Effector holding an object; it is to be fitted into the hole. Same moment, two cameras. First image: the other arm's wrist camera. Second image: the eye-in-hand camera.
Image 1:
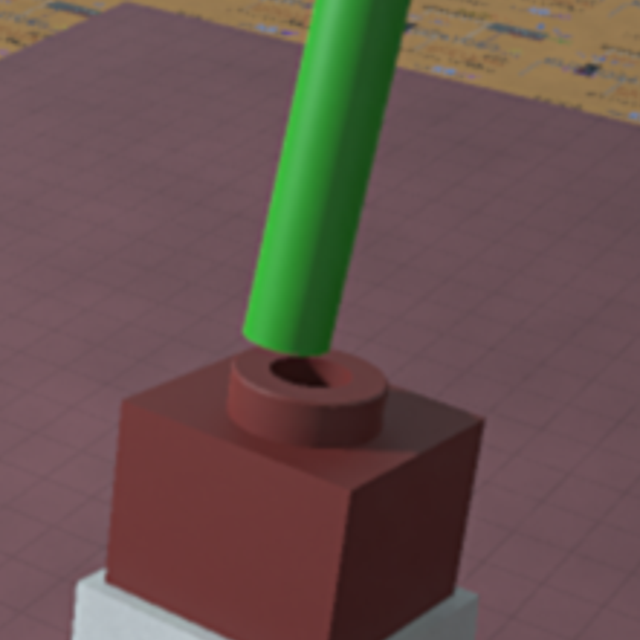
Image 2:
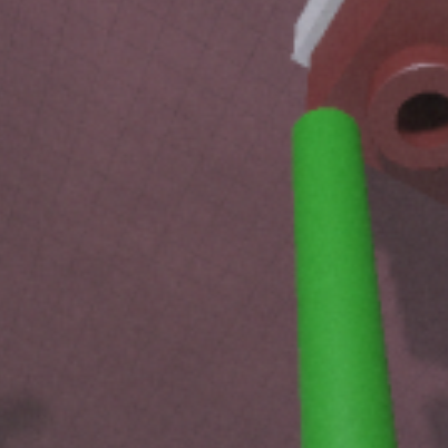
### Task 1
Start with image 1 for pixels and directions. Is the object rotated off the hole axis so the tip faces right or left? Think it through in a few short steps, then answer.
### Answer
Tip at (286, 340)
30 mm back along its center line: (334, 129)
If it were straight, that would be at (314, 128)
The difference has a component of 19.9 px right
At about 7.55 px/mm, that's 19.9 / 7.55 = 2.6 mm
Its tail end leans asin(2.6 / 30) = 5° that way, so its tip points left
=> Left
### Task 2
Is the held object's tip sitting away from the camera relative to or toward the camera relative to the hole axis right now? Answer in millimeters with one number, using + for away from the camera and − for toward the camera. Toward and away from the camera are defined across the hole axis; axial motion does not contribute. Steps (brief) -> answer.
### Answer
Image 1: tip at (286, 340), hole at (310, 372)
Image 2: tip at (326, 137), hole at (427, 121)
Let g be the gap along the axis, d the offset away from image 1's camera, and s the offset to the right in image 1
s ≈ -4.0 mm
In image 1 it looks 3.9 mm out along the axis: 0.93 g + 0.36 d = 3.9
In image 2 it looks -18.2 mm across the axis (right is positive): 0.98 d - 0.18 s = -18.2
Solving: g = 11.7 mm, d = -19.3 mm
=> -19.3
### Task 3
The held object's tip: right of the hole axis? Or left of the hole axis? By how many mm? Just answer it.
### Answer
Left, 4.0 mm
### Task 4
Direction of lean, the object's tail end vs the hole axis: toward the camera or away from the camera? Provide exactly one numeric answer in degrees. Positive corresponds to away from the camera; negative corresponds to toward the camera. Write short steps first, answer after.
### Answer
Tip at (286, 340)
30 mm back along its center line: (334, 129)
If it were straight, that would be at (314, 128)
The difference has a component of 3.8 px away from the camera
At about 1.87 px/mm, that's 3.8 / 1.87 = 2.0 mm
Its tail end leans asin(2.0 / 30) = 4° that way, so its tip points toward the camera
=> 4
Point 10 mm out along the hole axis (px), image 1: (319, 309)
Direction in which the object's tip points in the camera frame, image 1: [-0.20, 0.92, 0.34]
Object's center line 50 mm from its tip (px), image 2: (344, 372)
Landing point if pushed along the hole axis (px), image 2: (327, 101)
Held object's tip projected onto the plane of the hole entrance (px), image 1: (276, 417)
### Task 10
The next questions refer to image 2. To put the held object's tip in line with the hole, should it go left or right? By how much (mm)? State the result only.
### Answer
Right, 19.0 mm
